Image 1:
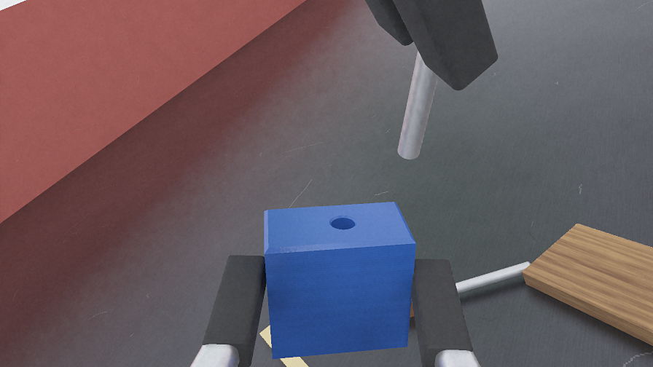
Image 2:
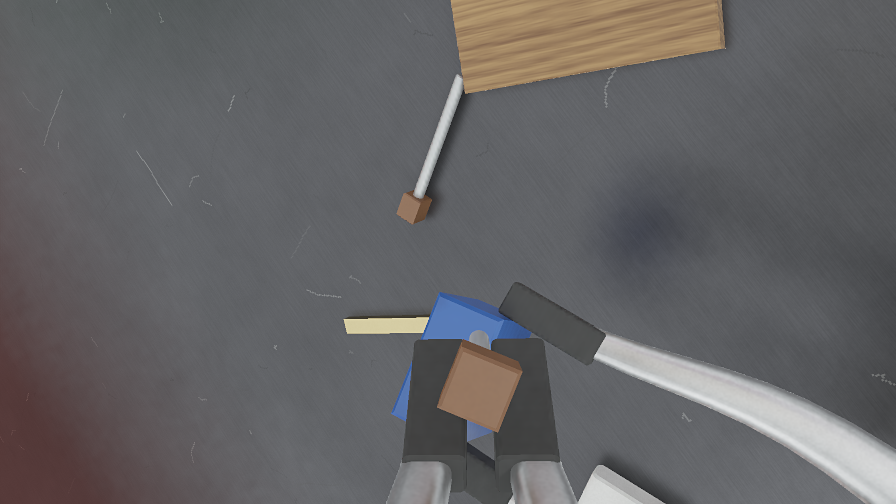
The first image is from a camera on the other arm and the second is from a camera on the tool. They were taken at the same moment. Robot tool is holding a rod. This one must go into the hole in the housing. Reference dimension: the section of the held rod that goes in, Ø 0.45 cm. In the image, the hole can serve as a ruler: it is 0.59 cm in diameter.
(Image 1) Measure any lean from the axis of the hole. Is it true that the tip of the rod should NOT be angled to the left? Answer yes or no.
yes

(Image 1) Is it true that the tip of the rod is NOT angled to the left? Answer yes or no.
no

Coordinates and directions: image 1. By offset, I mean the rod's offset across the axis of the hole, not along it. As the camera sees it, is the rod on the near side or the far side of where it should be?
the near side

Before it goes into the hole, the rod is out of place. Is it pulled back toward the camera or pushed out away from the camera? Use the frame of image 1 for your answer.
Pulled back

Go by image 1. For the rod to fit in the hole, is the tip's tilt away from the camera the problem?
Yes

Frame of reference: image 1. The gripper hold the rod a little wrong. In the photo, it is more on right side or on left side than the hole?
Right side

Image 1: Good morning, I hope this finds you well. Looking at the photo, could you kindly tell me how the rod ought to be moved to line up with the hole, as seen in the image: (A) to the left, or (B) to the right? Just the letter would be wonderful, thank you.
A
